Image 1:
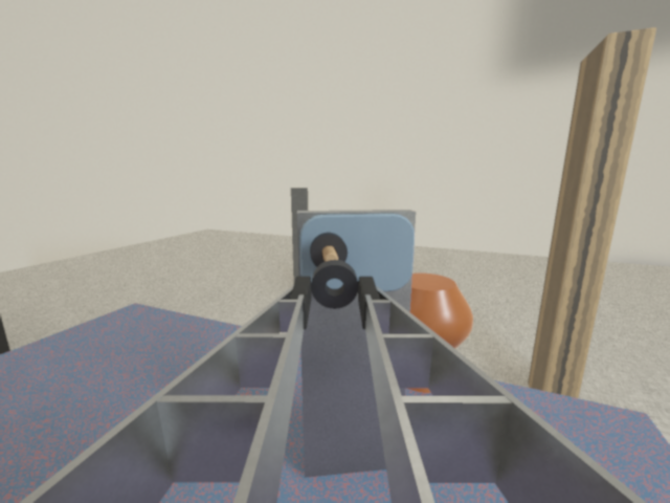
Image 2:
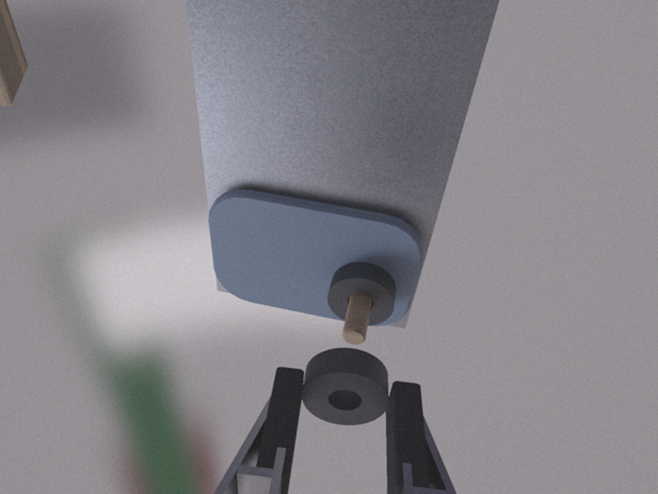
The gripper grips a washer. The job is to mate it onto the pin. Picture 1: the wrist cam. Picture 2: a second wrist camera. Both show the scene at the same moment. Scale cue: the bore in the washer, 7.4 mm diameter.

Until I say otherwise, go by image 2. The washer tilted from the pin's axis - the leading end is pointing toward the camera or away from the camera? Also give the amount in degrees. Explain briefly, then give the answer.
Leading end at [346, 374]
10 mm back along its center line: [344, 412]
If it were straight, that would be at [339, 413]
The difference has a component of 1.5 px toward the camera
At about 2.5 px/mm, that's 1.5 / 2.5 = 0.6 mm
Its rear end leans asin(0.6 / 10) = 3° that way, so its leading end points away from the camera
Answer: away, 3°
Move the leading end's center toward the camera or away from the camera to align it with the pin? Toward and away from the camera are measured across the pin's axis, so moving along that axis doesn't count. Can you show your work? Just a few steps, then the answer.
Image 2: leading end at [346, 374], pin at [353, 338]
Image 1: leading end at [334, 280], pin at [331, 259]
Let g be the gap along the axis, d the offset away from image 2's camera, and s the offset to the right in image 2
s ≈ 0.1 mm
In image 2 it looks 8.4 mm out along the axis: 0.78 g + 0.63 d = 8.4
In image 1 it looks 8.7 mm out along the axis: 0.28 g - 0.9 d - 0.33 s = 8.7
Solving: g = 14.9 mm, d = -5.1 mm
Answer: away
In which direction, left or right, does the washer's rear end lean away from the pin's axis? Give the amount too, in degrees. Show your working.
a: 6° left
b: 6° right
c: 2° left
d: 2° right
Leading end at [346, 374]
10 mm back along its center line: [344, 412]
If it were straight, that would be at [339, 413]
The difference has a component of 5.0 px right
At about 4.69 px/mm, that's 5.0 / 4.69 = 1.1 mm
Its rear end leans asin(1.1 / 10) = 6° that way, so its leading end points left
Answer: b
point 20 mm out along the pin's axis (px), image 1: [336, 272]
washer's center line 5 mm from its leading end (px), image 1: [334, 285]
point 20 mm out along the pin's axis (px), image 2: [340, 405]
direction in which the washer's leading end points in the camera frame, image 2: [0.08, -0.60, 0.80]
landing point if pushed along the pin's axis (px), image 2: [356, 325]
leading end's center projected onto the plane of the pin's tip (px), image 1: [331, 270]
